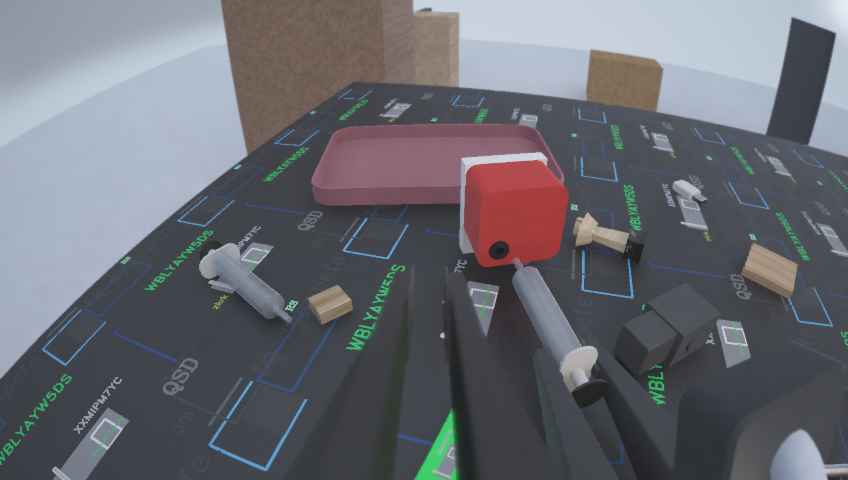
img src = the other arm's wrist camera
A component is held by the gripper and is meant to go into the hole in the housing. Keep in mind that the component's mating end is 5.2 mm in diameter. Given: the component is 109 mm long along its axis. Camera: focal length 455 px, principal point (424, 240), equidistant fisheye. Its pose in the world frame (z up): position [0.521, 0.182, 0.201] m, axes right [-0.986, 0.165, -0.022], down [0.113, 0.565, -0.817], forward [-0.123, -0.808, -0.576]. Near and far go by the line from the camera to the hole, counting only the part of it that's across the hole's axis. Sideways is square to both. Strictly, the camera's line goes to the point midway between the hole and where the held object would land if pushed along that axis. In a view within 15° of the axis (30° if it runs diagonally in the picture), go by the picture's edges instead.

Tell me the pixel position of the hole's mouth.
(499, 251)
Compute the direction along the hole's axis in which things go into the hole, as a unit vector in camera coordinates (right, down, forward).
[-0.17, -0.57, 0.81]
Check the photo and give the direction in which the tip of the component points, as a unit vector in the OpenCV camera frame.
[-0.18, -0.56, 0.81]
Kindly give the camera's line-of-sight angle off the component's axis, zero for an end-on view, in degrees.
43
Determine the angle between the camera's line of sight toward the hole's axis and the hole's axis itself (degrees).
41
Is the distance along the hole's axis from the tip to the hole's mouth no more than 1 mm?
No
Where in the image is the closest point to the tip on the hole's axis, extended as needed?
(503, 259)
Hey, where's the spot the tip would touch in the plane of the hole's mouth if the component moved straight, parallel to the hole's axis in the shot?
(511, 252)
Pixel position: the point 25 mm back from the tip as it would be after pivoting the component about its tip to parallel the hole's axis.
(528, 285)
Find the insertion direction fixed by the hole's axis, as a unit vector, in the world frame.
[0.00, -1.00, 0.00]
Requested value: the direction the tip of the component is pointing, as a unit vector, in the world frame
[0.01, -1.00, 0.00]
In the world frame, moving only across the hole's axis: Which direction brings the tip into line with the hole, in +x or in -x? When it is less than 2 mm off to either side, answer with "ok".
+x
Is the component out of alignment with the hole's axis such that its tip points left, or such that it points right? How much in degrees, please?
1° left
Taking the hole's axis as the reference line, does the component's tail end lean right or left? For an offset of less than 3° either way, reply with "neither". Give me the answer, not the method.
neither
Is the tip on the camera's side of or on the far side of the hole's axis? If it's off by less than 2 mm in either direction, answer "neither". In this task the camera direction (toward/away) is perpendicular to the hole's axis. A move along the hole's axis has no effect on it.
Far side
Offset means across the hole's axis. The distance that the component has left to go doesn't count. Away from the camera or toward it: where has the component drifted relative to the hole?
Away from it
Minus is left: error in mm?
6.6 mm
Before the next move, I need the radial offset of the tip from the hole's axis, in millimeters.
8.6
